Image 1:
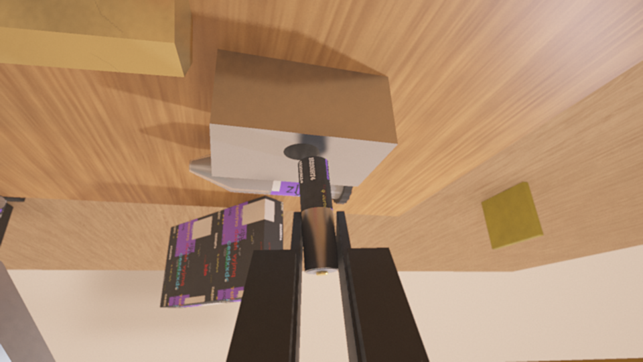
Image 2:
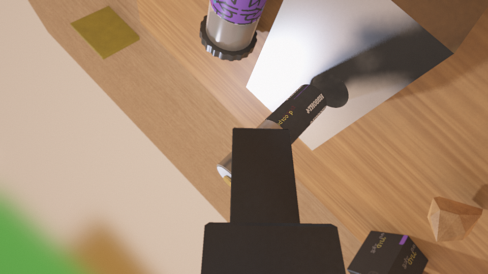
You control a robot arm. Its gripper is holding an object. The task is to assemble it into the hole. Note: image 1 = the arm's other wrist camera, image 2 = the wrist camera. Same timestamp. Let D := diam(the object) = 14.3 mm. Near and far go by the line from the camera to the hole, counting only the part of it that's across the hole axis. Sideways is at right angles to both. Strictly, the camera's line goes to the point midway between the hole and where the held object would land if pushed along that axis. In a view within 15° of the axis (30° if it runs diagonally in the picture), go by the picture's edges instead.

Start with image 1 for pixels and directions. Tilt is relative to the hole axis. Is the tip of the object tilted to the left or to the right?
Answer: The tip is tilted to the left.

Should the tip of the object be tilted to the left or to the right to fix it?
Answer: The tip should be tilted to the right.

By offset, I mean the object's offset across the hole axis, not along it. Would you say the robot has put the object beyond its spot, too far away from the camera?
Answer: Yes

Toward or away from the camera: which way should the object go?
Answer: Toward the camera

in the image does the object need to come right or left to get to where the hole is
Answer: left
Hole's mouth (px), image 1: x=301, y=152
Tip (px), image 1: x=312, y=162
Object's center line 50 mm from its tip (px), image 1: x=321, y=271
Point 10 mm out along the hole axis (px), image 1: x=301, y=172
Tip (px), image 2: x=312, y=97
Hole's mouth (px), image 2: x=329, y=91
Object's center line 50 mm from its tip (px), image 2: x=230, y=180
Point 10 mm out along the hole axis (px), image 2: x=315, y=105
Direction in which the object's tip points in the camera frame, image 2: [0.68, -0.64, 0.37]
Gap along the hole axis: 3 mm
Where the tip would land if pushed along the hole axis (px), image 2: x=316, y=93
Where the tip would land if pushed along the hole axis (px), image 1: x=312, y=156

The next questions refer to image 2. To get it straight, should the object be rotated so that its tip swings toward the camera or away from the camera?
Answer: Away from the camera

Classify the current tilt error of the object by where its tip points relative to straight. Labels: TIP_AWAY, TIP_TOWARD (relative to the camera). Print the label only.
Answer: TIP_TOWARD
